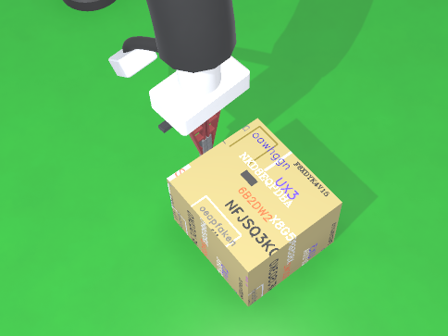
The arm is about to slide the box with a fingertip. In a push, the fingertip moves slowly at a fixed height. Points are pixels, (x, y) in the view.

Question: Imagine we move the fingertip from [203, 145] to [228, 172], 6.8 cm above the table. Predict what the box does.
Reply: It slides along with almost no turn.
